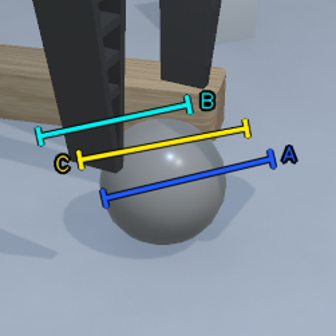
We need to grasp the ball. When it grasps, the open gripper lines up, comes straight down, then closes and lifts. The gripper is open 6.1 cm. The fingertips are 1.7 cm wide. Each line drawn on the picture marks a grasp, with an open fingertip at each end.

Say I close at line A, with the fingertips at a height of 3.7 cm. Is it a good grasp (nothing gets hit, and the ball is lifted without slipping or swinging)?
No.
